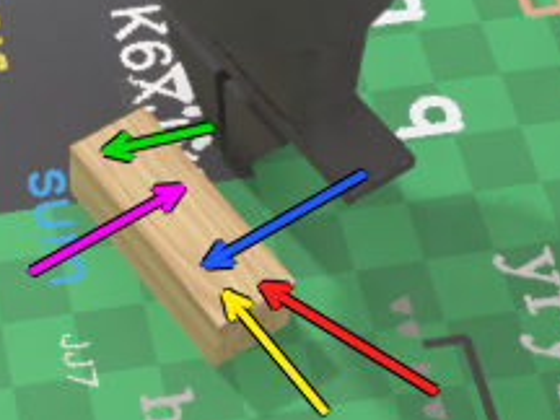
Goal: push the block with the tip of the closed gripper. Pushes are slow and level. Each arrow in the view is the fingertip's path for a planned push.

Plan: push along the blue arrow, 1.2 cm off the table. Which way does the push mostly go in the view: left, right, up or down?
left

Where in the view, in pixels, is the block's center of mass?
[178, 234]

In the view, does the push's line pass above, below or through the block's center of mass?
Below it

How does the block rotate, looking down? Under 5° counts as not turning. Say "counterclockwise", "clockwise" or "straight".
clockwise
